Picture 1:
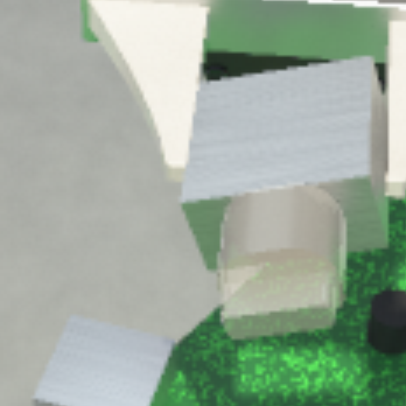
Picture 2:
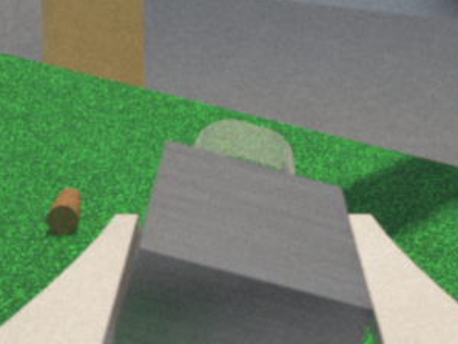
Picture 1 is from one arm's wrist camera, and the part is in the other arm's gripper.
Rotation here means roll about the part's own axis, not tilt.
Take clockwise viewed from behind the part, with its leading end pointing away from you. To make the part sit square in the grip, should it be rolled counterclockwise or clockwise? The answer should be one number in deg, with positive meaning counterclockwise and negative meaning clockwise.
17
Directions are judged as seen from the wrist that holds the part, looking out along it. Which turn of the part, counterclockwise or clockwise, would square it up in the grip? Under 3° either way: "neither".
Counterclockwise
